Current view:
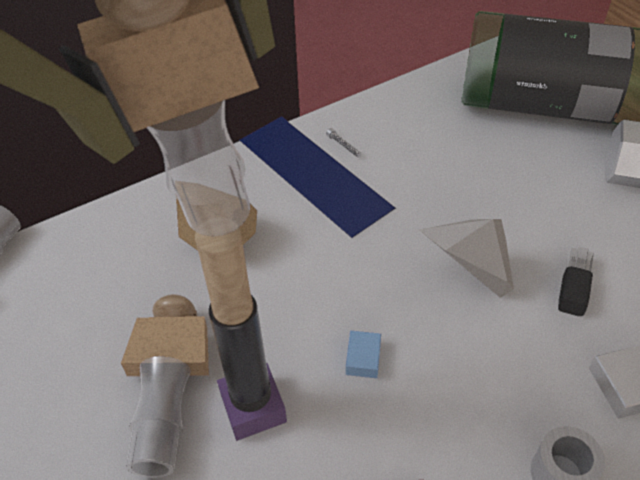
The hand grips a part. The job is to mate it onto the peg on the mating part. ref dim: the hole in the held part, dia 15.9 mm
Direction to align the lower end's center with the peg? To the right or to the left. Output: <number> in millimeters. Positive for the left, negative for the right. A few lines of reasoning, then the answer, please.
Lower end at (218, 210), peg at (217, 234)
Gap along the axis ≈ 13.2 mm
Pushed straight on, it lands at (223, 237)
Its miss has a component of 5.2 px to the right
Scale that way ≈ 3.06 px/mm
Offset = 5.2 / 3.06 = 1.7 mm
So: 1.7

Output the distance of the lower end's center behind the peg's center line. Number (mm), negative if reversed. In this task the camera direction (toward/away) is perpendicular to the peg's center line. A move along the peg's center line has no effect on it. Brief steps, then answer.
Lower end at (218, 210), peg at (217, 234)
Gap along the axis ≈ 13.2 mm
Pushed straight on, it lands at (223, 237)
Its miss has a component of 4.0 px toward the viewer
Scale that way ≈ 2.3 px/mm
Offset = 4.0 / 2.3 = 1.7 mm
So: -1.7

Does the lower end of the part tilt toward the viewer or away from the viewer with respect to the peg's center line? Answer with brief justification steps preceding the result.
Lower end at (218, 210)
50 mm back along its center line: (178, 92)
If it were straight, that would be at (193, 82)
The difference has a component of 6.6 px toward the viewer
At about 2.41 px/mm, that's 6.6 / 2.41 = 2.7 mm
Its tail end leans asin(2.7 / 50) = 3° that way, so its lower end points away from the viewer
So: away

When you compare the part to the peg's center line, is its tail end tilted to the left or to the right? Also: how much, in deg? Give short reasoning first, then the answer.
Lower end at (218, 210)
50 mm back along its center line: (178, 92)
If it were straight, that would be at (193, 82)
The difference has a component of 16.6 px to the left
At about 3.91 px/mm, that's 16.6 / 3.91 = 4.2 mm
Its tail end leans asin(4.2 / 50) = 5° that way, so its lower end points to the right
So: left, 5°
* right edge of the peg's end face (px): (240, 230)
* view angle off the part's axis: 40°
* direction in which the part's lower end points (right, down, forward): [0.09, 0.58, 0.81]
